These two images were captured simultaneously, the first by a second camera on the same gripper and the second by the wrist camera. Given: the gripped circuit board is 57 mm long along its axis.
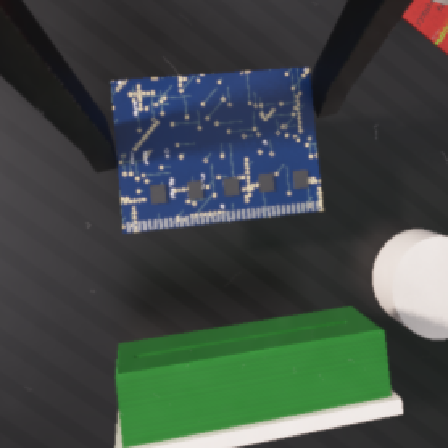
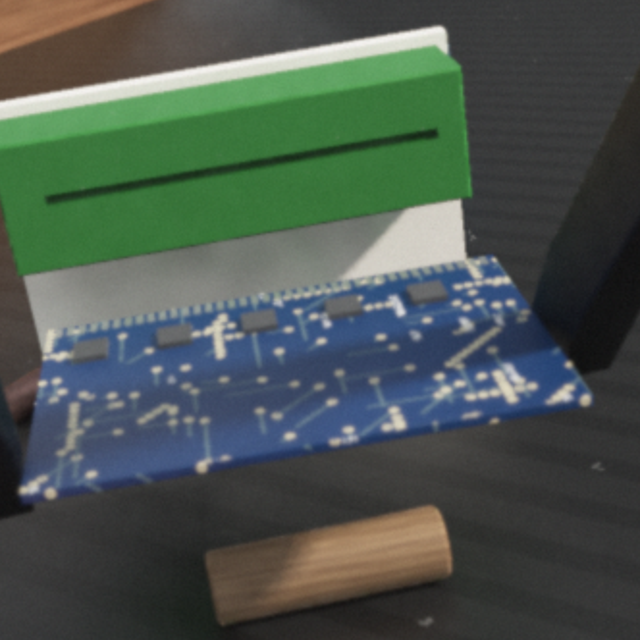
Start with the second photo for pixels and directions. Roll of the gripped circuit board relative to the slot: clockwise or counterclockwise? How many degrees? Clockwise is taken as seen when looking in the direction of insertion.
0°
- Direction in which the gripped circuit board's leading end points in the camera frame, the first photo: [0.09, 1.00, -0.02]
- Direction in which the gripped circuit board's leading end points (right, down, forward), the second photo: [-0.09, -0.43, 0.90]
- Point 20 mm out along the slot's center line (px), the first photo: (237, 282)
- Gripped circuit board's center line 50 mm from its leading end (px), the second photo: (302, 425)
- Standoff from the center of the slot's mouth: 40 mm
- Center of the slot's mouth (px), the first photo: (243, 338)

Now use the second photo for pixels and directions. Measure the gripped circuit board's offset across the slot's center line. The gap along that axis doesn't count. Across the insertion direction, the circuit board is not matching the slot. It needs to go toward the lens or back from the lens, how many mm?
Toward the lens, 12 mm.

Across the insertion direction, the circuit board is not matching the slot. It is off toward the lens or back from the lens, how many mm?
Back from the lens, 12 mm.

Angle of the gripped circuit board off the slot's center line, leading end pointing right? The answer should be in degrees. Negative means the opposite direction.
1
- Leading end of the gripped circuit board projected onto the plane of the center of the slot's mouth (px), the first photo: (236, 326)
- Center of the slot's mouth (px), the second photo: (242, 167)
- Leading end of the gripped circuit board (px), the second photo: (271, 296)
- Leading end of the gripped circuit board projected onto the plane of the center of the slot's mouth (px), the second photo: (251, 224)
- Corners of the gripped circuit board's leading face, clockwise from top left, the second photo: (58, 328), (482, 256), (483, 264), (60, 337)
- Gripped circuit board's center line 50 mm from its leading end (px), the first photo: (214, 92)
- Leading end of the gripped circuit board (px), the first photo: (225, 221)

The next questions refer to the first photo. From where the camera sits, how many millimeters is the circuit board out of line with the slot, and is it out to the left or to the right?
2 mm, to the left

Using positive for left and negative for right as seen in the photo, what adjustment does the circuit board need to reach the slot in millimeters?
-2 mm
